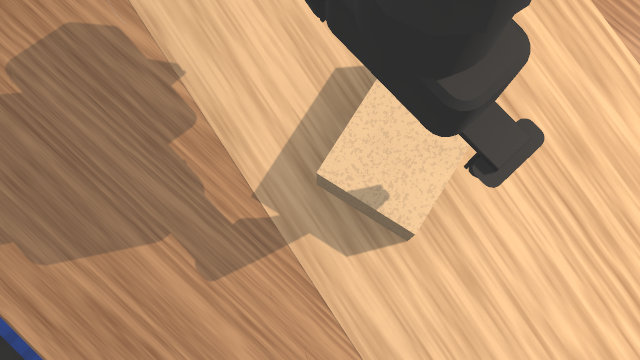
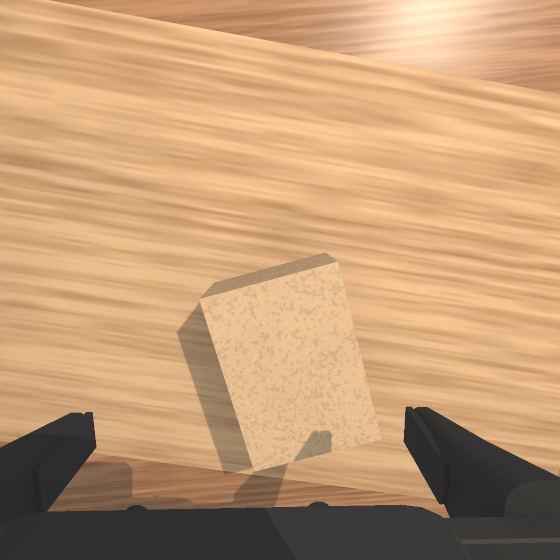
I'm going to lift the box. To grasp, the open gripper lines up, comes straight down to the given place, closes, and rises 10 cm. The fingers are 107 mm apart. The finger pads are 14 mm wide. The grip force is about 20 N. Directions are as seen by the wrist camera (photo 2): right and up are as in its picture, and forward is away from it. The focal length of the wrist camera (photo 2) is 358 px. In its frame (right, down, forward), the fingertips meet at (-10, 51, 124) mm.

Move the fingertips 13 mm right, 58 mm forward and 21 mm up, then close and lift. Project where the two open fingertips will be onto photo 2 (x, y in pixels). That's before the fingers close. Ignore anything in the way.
(179, 339) and (388, 336)

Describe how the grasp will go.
It's held firmly, and lifts cleanly.

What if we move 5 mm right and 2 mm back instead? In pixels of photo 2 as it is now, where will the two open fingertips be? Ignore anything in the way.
(106, 431) and (419, 426)

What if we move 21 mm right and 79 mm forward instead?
(204, 371) and (393, 368)
